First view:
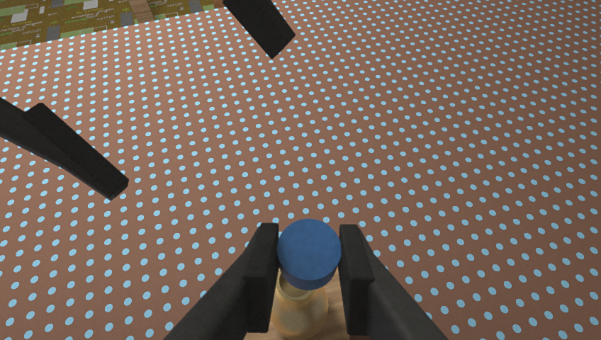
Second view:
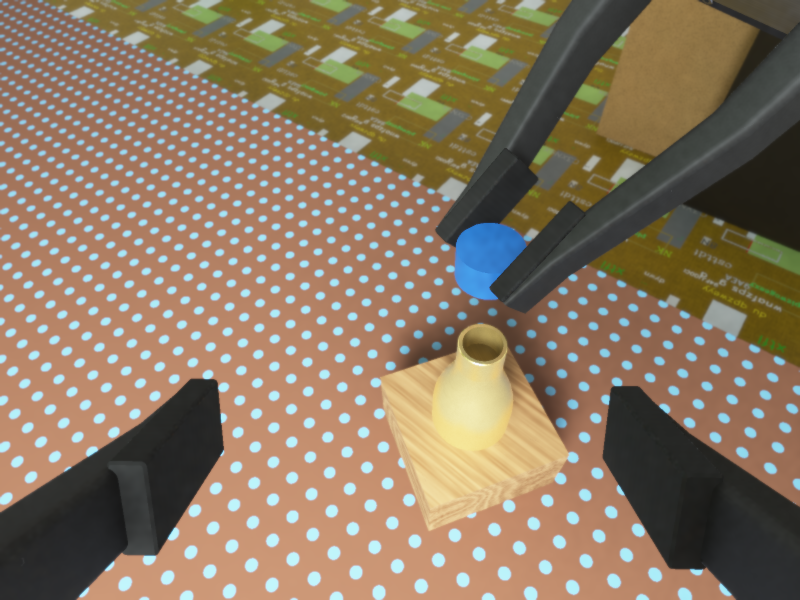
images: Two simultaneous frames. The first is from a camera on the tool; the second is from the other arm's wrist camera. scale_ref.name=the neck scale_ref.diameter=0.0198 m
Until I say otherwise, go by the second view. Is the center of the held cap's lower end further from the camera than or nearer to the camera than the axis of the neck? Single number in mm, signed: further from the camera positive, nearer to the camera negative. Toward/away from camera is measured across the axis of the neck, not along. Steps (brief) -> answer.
The second view: lower end at (487, 274), neck at (482, 343)
The first view: lower end at (307, 260), neck at (295, 280)
Let g be the gap along the axis, d the offset away from the second view's camera, and s the offset to the right in the second view
s ≈ -2.6 mm
In the second view it looks 24.3 mm out along the axis: 0.54 g + 0.84 d + 0.01 s = 24.3
In the first view it looks 6.8 mm out along the axis: 0.28 g - 0.77 d - 0.58 s = 6.8
Solving: g = 35.6 mm, d = 6.1 mm
Answer: 6.1
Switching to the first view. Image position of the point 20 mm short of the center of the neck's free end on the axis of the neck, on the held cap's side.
(294, 266)
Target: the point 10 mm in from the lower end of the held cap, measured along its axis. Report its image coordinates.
(308, 251)
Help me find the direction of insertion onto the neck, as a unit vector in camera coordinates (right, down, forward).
[0.01, 0.56, 0.83]
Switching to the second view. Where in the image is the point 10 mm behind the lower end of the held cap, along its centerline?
(490, 254)
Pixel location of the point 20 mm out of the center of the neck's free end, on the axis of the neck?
(488, 314)
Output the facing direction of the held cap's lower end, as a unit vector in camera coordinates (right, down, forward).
[0.04, 0.62, 0.78]
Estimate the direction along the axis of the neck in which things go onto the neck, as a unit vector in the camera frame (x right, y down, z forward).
[0.03, 0.60, 0.80]
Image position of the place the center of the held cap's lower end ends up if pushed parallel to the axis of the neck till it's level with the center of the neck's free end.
(478, 330)
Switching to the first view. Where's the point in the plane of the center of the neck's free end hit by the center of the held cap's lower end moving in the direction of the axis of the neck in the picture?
(307, 285)
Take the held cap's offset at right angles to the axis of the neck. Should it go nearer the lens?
No
